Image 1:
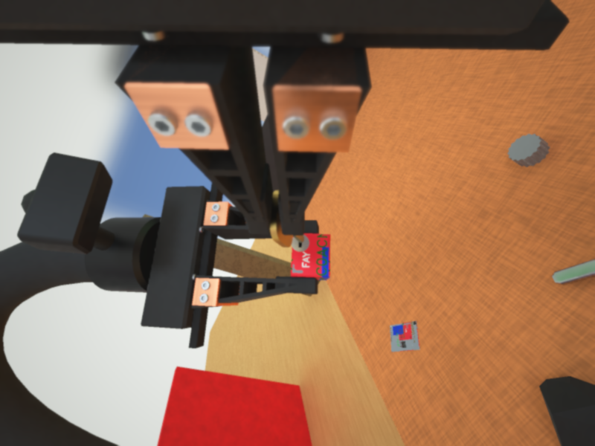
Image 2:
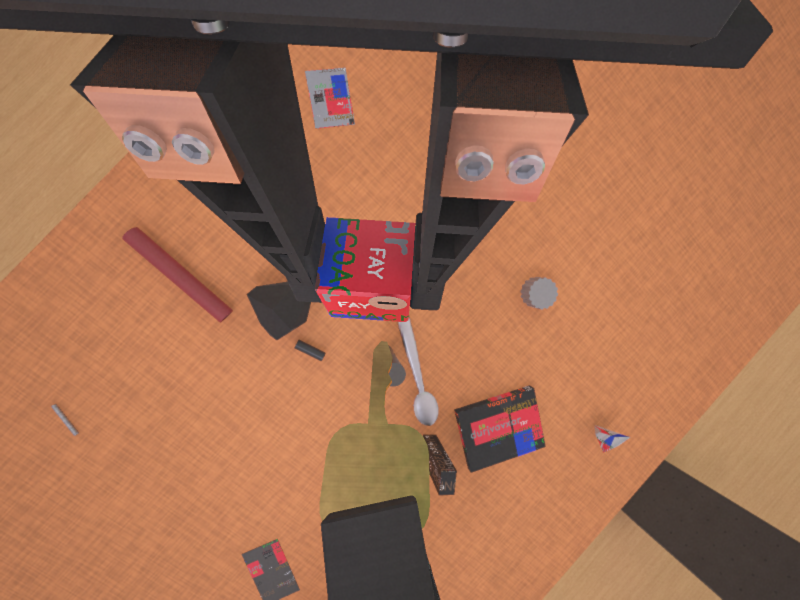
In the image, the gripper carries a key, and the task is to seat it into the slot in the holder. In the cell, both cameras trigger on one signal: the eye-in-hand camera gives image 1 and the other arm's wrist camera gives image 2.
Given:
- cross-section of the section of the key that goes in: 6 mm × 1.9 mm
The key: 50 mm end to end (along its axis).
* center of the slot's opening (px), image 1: [300, 242]
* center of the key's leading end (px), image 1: [302, 239]
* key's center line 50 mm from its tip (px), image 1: [274, 210]
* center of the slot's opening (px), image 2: [387, 303]
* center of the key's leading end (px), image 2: [384, 342]
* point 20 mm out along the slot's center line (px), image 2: [382, 367]
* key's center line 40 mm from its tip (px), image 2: [375, 489]
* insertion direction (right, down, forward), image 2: [0.07, -0.94, 0.35]
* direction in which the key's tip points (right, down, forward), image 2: [0.02, -0.81, 0.59]
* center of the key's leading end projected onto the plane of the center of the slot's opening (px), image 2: [387, 304]
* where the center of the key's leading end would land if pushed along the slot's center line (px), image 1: [302, 243]

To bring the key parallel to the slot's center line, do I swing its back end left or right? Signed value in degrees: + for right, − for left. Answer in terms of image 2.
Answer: -2

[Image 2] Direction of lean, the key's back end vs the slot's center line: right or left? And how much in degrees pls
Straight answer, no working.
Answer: right, 2°

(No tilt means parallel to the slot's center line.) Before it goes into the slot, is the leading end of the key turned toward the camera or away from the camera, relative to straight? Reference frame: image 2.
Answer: away

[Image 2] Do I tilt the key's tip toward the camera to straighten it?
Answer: Yes.

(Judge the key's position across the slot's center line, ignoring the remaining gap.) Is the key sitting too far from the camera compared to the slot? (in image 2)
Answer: Yes

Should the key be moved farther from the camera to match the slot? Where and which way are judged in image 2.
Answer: No

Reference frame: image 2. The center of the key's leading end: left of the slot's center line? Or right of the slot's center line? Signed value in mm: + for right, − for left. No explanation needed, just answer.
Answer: 0

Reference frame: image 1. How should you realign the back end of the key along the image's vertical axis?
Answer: Tilt it down

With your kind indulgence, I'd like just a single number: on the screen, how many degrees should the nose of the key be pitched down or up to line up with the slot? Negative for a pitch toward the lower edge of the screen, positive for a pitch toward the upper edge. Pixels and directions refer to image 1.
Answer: +3°
